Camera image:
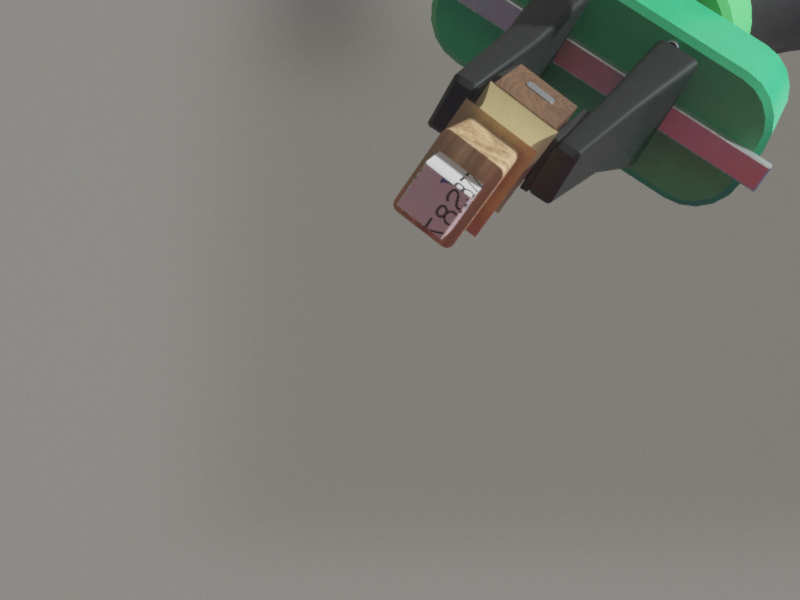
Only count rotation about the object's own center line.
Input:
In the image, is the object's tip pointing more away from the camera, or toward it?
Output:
toward
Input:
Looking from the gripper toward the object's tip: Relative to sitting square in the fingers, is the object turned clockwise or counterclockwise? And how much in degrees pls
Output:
counterclockwise, 4.6°
